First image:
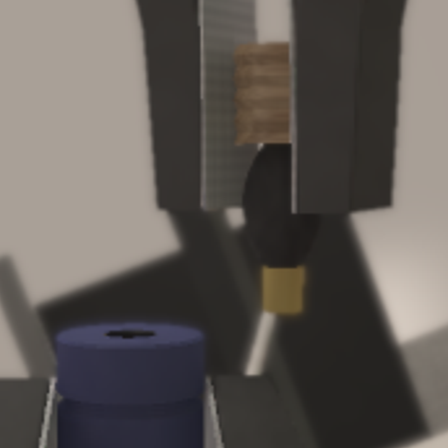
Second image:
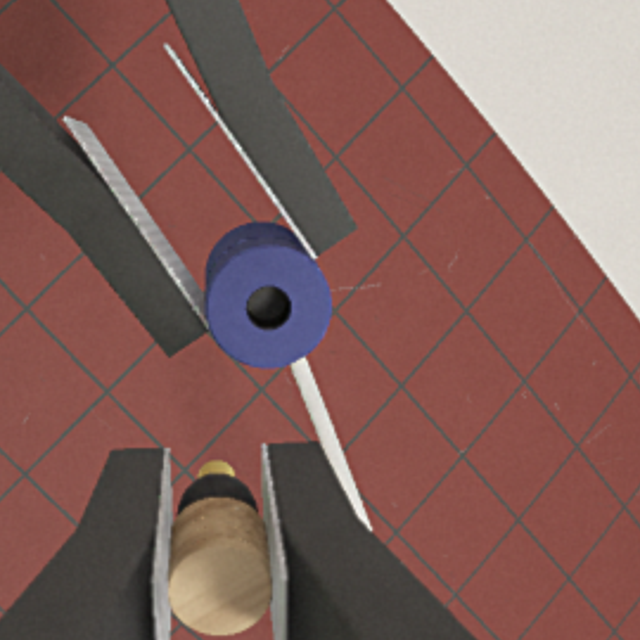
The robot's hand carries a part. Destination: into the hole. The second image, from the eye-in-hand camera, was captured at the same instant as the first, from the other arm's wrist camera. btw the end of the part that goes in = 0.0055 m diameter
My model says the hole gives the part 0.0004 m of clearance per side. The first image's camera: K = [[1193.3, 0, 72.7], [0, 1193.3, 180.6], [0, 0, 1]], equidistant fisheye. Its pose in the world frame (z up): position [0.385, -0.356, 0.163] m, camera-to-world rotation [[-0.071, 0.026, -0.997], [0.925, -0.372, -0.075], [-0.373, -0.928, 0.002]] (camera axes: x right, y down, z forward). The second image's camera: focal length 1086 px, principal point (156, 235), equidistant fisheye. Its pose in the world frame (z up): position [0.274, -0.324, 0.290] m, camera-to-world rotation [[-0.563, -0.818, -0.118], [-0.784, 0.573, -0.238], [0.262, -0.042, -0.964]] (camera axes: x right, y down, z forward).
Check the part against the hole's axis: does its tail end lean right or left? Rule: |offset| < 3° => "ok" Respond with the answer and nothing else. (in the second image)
ok
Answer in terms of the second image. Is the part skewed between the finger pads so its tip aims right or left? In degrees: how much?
0°
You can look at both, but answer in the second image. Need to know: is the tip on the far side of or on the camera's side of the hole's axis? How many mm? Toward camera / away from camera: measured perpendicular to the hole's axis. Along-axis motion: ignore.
25.1 mm to the far side
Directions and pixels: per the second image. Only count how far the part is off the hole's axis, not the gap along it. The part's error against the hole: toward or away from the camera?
Away
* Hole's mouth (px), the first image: (130, 333)
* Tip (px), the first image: (282, 311)
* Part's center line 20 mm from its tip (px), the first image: (282, 167)
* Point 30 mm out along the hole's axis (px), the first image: (127, 90)
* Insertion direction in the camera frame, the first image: [0.01, 1.00, 0.03]
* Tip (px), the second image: (216, 476)
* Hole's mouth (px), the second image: (268, 308)
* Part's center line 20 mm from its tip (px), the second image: (218, 533)
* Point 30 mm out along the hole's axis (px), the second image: (284, 367)
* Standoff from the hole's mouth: 0.2 mm
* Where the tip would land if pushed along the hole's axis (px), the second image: (216, 476)
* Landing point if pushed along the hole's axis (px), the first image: (282, 312)
